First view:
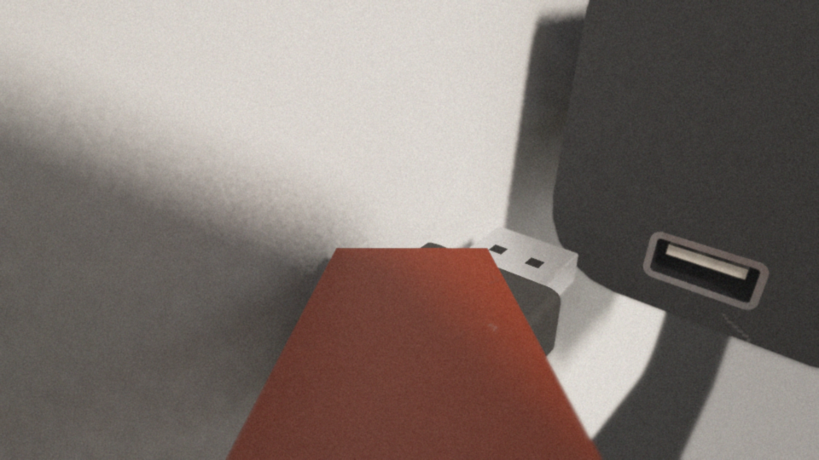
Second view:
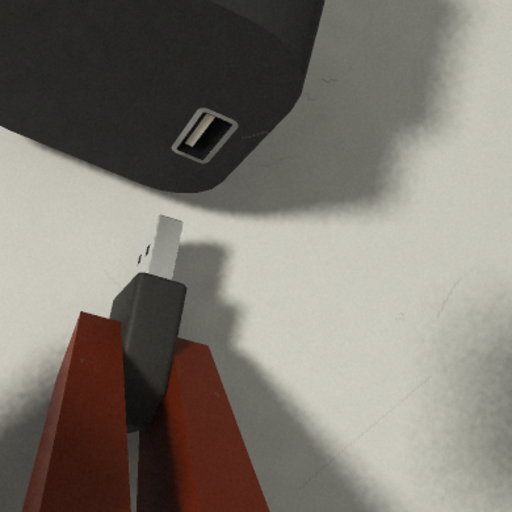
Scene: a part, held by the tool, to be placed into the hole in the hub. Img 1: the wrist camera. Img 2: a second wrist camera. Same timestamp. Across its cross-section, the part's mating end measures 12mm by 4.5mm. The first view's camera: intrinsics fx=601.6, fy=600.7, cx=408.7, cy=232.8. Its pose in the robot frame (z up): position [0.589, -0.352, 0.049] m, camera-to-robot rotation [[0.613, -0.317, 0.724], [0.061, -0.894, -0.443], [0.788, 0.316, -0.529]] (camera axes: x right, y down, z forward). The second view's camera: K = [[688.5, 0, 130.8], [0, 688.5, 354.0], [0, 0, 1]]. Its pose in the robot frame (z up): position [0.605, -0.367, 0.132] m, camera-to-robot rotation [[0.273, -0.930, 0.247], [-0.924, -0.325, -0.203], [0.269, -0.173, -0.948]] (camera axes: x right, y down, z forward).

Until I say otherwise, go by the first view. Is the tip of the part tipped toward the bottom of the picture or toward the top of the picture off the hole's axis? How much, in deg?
5 degrees up
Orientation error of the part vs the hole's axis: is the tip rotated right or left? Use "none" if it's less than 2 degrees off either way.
none
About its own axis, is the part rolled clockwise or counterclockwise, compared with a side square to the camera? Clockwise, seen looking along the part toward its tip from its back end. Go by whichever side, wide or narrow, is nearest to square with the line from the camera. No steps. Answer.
counterclockwise
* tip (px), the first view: [535, 252]
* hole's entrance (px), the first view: [702, 269]
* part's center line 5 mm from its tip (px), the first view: [517, 268]
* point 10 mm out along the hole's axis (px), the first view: [679, 301]
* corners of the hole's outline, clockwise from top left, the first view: [657, 237], [761, 270], [749, 304], [649, 269]
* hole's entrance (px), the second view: [203, 137]
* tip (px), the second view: [161, 229]
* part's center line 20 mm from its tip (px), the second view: [139, 334]
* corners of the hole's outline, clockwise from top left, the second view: [203, 110], [233, 124], [202, 160], [175, 149]
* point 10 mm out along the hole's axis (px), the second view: [187, 193]
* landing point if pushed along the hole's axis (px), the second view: [173, 190]
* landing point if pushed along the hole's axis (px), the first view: [560, 234]
